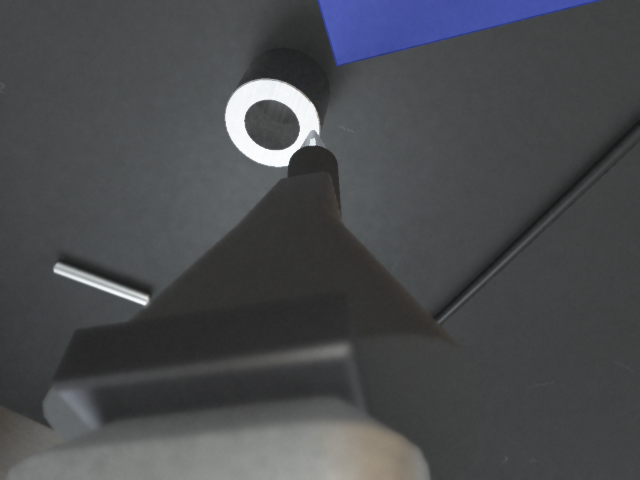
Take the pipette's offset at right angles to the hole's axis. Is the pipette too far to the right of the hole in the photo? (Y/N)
Y

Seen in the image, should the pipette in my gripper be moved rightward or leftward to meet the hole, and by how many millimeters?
Leftward, 12.8 mm

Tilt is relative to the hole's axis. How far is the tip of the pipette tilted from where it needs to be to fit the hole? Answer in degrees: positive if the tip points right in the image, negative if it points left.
-7.5°

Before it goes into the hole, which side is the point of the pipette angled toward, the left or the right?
It's angled toward the left.

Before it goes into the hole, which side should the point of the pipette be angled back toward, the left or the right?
It should be angled back toward the right.

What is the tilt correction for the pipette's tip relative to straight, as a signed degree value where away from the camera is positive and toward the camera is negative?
-4.8°

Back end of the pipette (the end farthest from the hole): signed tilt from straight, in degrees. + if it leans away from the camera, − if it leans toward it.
-4.8°

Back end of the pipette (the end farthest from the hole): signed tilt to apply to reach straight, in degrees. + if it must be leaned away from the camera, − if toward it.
4.8°

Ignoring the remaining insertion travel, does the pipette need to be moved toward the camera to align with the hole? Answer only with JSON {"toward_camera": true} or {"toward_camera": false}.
{"toward_camera": false}
